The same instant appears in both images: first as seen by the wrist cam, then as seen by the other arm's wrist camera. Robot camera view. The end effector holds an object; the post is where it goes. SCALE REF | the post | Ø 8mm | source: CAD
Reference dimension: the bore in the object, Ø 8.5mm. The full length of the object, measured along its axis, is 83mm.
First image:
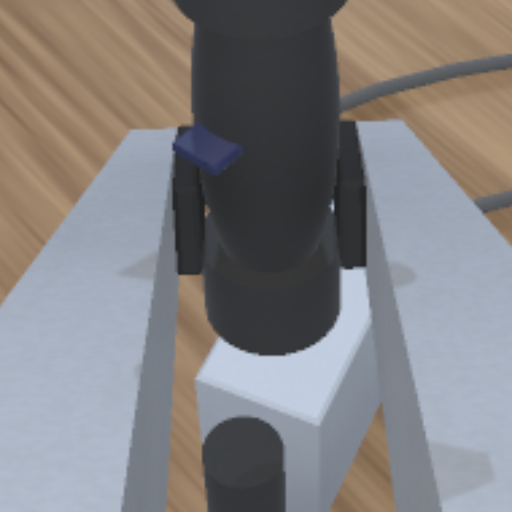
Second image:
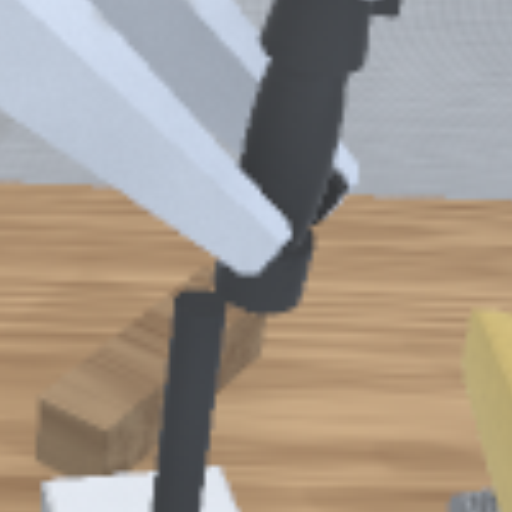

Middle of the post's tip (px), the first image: [243, 451]
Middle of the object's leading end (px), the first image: [273, 304]
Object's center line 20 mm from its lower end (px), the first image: [267, 157]
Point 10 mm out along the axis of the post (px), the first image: [239, 396]
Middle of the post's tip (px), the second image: [200, 303]
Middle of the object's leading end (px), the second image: [257, 287]
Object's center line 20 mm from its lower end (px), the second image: [283, 173]
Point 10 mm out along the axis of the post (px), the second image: [207, 247]
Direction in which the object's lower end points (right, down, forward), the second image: [-0.14, 0.84, 0.53]
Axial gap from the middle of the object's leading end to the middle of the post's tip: 9.3 mm
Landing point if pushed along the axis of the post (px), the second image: [249, 340]
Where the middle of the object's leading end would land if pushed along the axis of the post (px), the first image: [275, 357]

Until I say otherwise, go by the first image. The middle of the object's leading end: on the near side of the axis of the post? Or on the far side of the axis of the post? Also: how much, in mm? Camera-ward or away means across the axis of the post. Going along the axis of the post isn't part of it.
10.7 mm to the far side

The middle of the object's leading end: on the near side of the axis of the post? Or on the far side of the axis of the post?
Far side

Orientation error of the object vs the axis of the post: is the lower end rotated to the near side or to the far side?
Near side

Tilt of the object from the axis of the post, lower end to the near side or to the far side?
Near side
